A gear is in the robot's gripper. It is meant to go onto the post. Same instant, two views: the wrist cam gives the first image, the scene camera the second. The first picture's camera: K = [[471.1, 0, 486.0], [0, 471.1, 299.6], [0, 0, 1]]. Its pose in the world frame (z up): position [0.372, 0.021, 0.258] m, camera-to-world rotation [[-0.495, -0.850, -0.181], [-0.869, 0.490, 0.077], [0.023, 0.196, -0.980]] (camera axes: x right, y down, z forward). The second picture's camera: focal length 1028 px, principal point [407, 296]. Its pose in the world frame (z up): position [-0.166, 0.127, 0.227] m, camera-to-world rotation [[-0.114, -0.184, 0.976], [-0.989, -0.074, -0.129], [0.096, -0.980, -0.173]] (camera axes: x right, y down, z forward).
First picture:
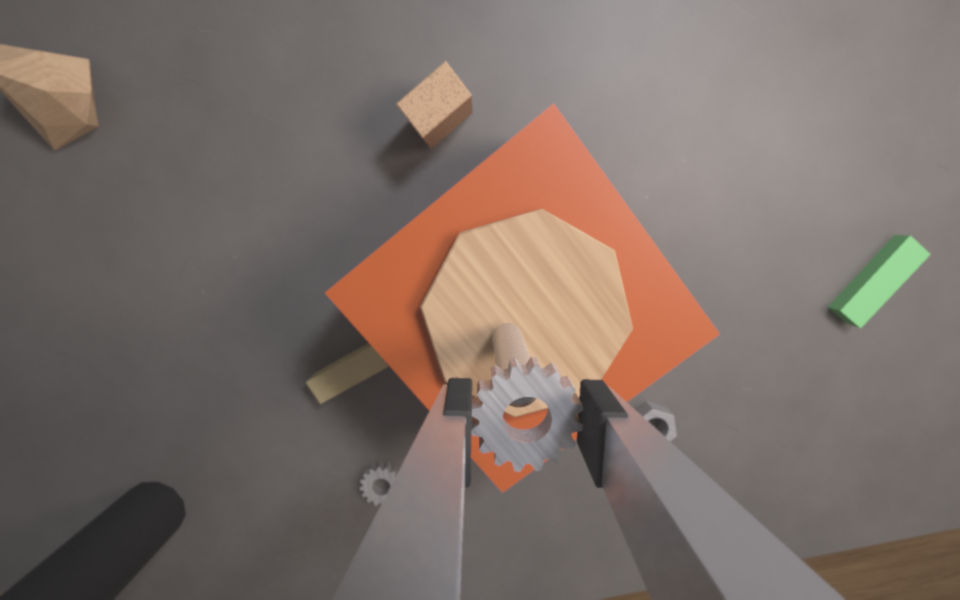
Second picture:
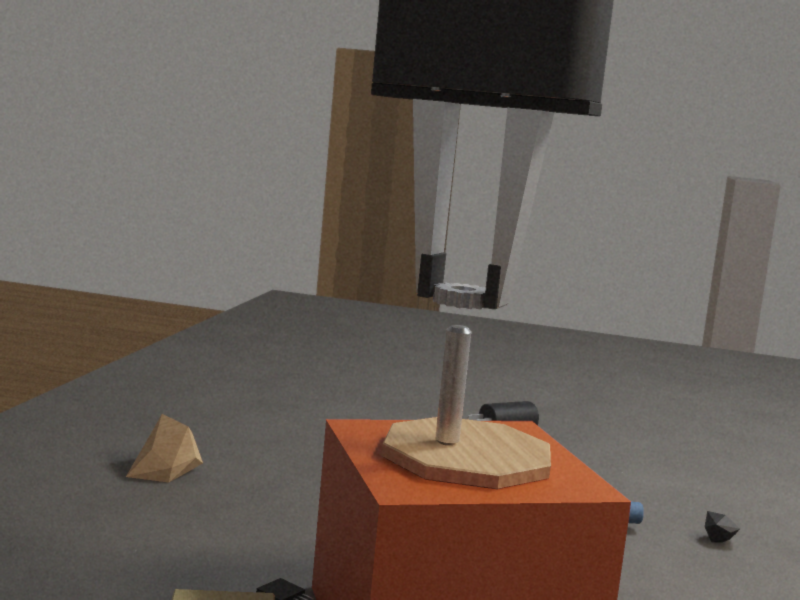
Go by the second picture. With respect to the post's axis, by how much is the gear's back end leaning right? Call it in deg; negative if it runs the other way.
0
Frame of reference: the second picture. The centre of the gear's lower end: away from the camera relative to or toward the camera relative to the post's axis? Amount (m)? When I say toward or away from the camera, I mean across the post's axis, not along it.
0.0000 m
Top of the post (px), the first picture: [520, 390]
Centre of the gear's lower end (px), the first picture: [524, 407]
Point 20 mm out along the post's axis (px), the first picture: [527, 421]
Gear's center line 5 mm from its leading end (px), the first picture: [526, 415]
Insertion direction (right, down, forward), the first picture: [-0.02, -0.20, 0.98]
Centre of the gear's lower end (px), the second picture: [461, 303]
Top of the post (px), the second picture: [459, 326]
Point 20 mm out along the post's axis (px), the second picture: [463, 286]
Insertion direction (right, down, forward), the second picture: [-0.10, 0.98, 0.17]
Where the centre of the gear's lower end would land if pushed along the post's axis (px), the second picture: [459, 326]
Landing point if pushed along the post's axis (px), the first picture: [520, 390]
